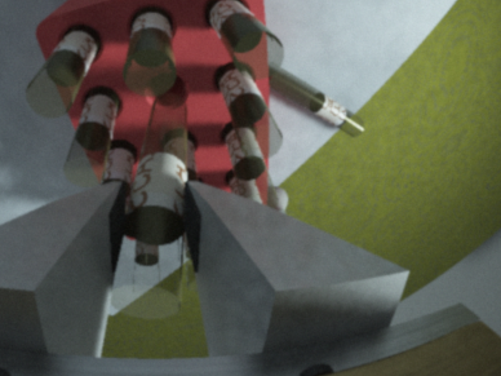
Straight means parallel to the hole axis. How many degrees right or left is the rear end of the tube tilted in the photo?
5° left.
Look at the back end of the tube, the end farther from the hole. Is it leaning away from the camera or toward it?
Toward it
